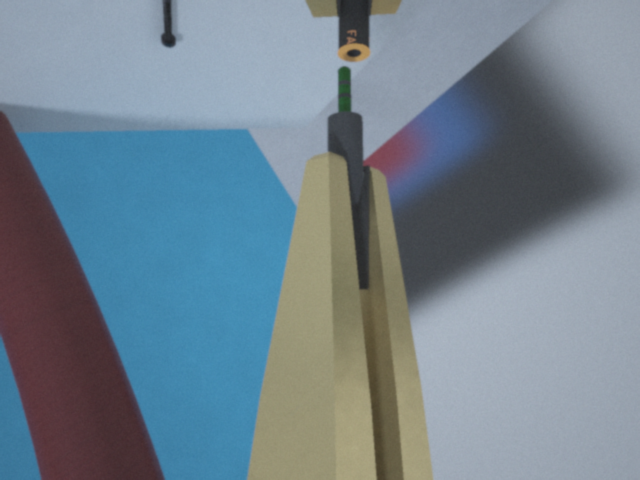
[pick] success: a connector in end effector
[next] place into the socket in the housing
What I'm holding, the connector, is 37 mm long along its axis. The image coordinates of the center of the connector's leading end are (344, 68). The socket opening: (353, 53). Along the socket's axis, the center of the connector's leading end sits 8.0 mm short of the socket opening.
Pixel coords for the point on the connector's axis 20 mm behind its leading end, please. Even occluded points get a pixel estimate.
(345, 140)
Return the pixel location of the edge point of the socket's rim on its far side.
(353, 57)
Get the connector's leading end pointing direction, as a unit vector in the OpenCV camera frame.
[-0.01, -0.99, 0.11]
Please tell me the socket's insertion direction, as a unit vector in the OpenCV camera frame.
[0.01, -1.00, 0.09]
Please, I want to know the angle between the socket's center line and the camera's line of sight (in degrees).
60°
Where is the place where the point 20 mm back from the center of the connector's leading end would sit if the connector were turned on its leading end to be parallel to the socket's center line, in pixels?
(343, 141)
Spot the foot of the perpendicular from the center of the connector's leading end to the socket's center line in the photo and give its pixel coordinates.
(353, 80)
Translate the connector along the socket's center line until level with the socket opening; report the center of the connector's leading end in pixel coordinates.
(344, 39)
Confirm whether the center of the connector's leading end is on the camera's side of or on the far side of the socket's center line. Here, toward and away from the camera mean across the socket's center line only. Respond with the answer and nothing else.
camera's side
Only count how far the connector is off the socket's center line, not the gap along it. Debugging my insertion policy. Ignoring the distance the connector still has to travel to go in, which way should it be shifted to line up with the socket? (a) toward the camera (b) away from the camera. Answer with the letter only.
b
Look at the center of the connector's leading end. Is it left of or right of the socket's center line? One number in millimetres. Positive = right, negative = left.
-2.6
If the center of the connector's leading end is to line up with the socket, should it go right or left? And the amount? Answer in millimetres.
right, 2.6 mm
